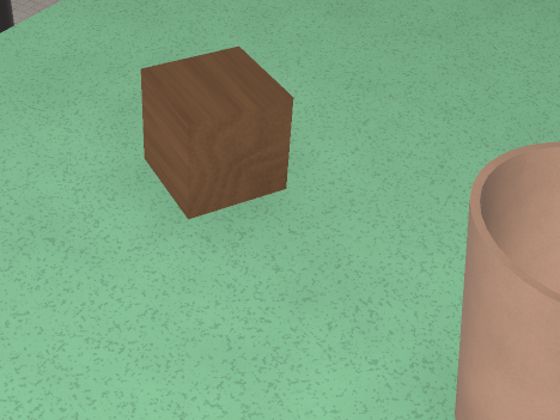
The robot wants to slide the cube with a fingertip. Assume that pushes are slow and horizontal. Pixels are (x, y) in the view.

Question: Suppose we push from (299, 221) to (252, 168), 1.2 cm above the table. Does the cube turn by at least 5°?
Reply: Yes.
